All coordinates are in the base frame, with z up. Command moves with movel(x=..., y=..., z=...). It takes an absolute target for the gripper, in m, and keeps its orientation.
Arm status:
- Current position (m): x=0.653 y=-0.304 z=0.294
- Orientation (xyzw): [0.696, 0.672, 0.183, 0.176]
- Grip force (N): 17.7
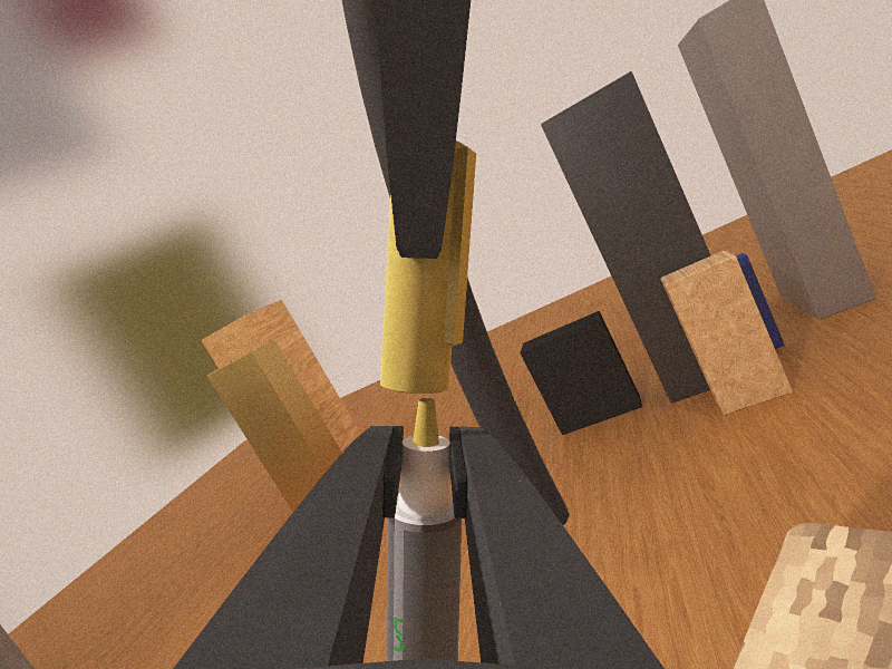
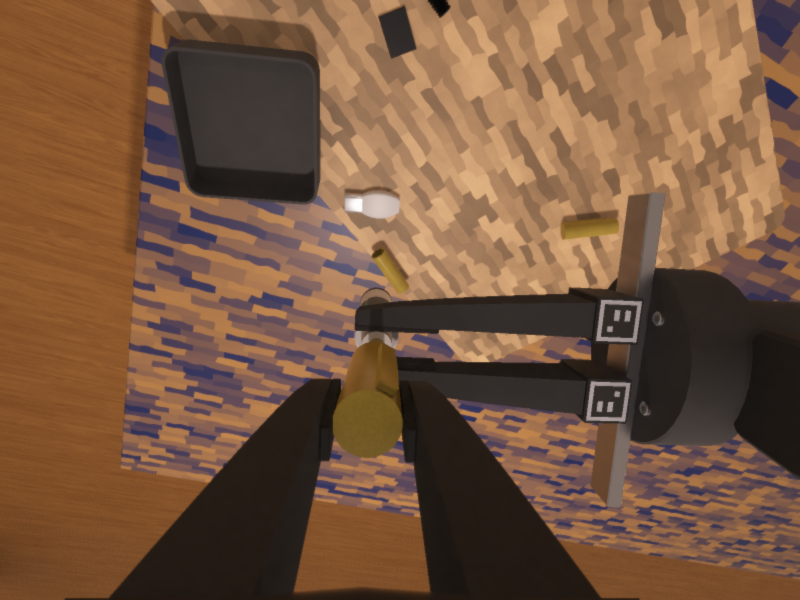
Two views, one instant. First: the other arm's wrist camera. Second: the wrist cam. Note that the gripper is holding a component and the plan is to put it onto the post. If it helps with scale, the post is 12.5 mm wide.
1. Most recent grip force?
17.7 N
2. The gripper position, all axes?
x=0.653 y=-0.304 z=0.294
